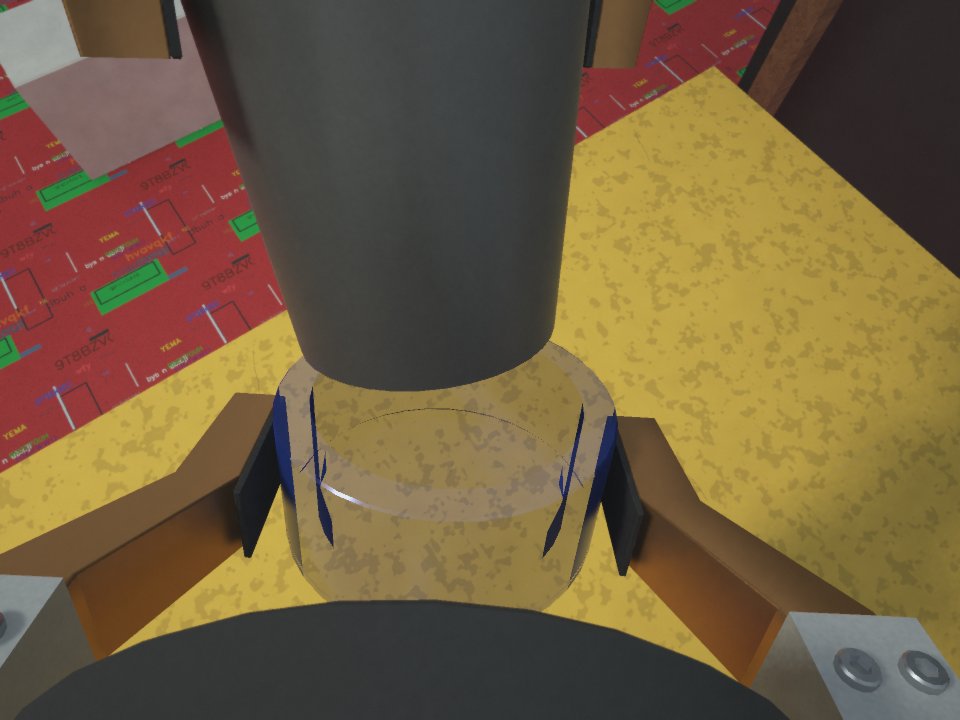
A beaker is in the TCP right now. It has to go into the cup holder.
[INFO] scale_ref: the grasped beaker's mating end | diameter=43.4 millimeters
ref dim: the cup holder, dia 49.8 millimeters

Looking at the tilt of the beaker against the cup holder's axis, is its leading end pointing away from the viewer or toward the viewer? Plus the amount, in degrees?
toward, 2 degrees
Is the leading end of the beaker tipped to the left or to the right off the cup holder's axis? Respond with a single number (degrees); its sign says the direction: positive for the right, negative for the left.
8
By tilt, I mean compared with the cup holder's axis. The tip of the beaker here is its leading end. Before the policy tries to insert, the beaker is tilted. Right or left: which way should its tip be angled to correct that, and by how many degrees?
Left, 8 degrees
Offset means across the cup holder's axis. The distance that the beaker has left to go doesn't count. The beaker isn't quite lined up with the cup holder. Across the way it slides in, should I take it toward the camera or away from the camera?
toward
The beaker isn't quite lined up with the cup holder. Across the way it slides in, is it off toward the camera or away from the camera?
away
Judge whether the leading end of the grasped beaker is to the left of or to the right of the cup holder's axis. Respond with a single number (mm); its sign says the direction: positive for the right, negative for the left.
-4
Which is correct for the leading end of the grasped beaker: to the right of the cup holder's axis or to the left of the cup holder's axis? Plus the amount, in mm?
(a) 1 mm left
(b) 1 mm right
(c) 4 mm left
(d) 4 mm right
c
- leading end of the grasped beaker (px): [428, 323]
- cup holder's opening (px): [449, 393]
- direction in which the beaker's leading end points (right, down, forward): [0.06, 0.87, 0.49]
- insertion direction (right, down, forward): [-0.08, 0.85, 0.53]
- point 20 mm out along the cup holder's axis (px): [455, 296]
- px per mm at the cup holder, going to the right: 5.4
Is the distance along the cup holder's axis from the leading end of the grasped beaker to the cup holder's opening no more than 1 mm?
no
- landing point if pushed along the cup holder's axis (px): [425, 390]
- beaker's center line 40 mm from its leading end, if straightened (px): [438, 71]
